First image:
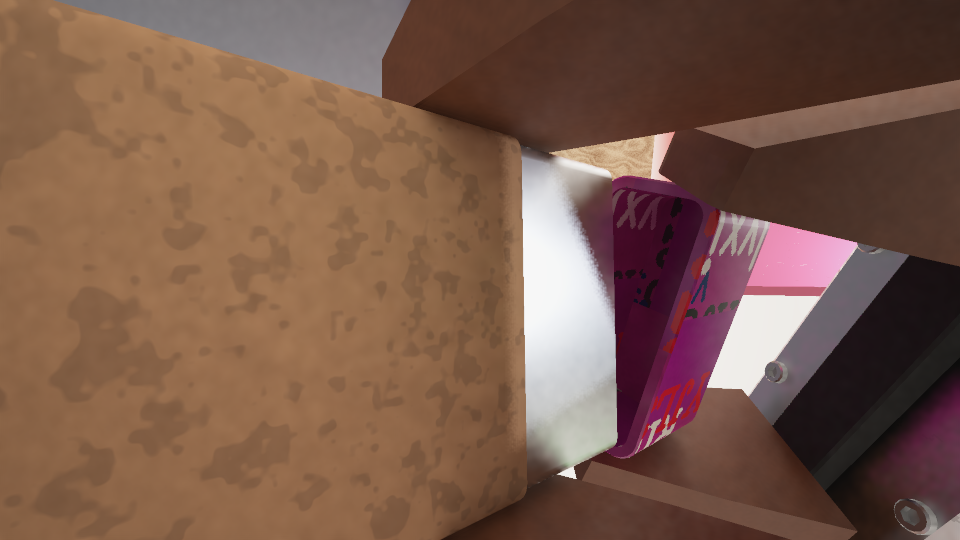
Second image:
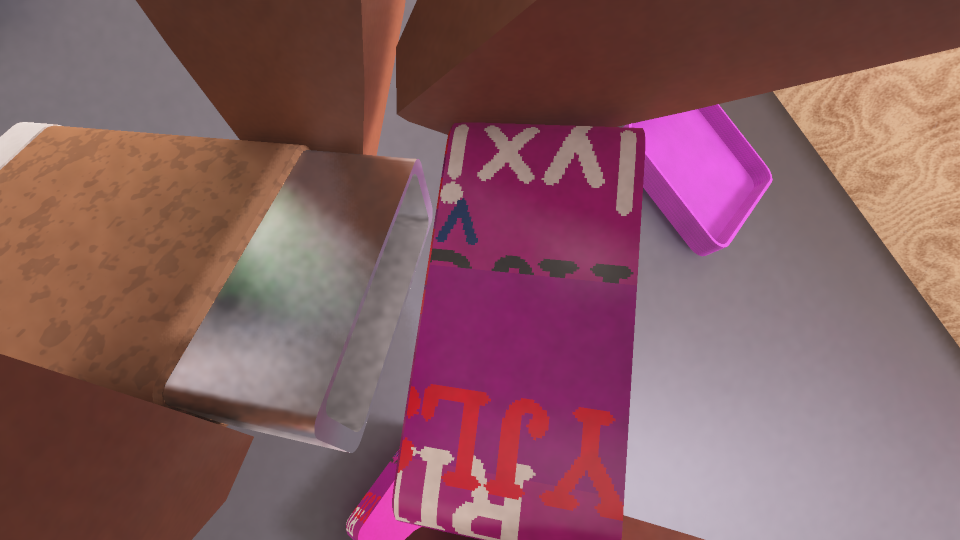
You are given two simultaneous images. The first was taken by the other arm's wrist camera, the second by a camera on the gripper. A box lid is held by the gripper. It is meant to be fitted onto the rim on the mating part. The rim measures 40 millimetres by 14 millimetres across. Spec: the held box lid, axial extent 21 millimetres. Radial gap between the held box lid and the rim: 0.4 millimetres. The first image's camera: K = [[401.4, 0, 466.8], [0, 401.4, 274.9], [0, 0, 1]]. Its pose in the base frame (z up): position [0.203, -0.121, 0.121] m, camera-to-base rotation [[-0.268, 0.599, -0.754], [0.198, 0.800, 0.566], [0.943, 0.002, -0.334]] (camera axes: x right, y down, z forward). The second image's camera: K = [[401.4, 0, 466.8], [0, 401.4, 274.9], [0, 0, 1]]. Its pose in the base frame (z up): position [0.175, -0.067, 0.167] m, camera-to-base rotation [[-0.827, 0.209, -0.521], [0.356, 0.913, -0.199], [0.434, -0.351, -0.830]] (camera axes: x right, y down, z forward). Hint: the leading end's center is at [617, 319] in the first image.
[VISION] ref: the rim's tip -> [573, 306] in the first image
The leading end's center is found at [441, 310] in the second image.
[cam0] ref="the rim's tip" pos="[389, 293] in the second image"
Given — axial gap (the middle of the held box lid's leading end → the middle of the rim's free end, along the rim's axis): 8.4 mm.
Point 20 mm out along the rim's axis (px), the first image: [640, 300]
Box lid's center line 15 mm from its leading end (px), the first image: [663, 311]
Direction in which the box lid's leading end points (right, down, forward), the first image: [-0.79, 0.03, -0.61]
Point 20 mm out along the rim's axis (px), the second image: [535, 315]
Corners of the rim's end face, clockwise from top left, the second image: [418, 152], [434, 214], [356, 455], [309, 435]
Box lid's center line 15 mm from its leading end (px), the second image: [563, 325]
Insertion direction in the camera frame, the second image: [-0.97, -0.13, 0.19]
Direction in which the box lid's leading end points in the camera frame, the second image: [-0.98, -0.10, 0.18]
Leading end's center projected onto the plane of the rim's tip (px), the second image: [378, 301]
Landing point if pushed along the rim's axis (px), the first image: [586, 323]

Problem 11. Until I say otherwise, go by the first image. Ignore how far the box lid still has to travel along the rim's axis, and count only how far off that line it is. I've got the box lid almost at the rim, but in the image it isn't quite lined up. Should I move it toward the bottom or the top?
top

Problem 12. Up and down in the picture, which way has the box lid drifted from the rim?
Down

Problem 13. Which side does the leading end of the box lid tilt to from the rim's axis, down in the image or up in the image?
Down

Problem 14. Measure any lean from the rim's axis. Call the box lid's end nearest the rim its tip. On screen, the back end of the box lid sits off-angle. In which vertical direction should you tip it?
Down

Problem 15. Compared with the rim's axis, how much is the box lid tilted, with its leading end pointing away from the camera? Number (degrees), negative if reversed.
1

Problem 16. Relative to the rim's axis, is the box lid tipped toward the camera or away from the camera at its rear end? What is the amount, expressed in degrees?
1° toward

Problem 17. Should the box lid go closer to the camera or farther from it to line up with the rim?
Farther

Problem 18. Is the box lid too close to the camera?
Yes.

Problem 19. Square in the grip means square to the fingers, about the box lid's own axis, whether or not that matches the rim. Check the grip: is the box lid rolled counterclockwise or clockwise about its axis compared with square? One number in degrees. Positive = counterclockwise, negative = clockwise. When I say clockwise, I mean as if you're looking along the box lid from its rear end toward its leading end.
-10

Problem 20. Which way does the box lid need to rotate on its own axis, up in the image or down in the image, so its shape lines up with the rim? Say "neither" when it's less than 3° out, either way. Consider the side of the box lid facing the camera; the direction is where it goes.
Up

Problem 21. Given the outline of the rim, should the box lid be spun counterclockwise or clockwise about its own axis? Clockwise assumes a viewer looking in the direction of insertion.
Clockwise

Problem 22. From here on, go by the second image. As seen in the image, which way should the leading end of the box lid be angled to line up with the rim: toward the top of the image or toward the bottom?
top
